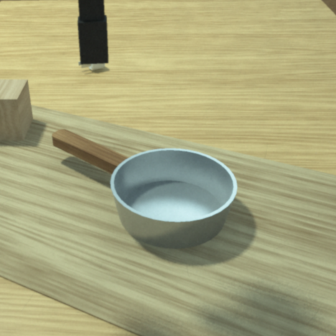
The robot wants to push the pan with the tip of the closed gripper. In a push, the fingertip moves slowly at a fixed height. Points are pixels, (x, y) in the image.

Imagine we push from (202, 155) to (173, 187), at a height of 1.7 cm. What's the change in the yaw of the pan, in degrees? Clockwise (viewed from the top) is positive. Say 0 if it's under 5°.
0
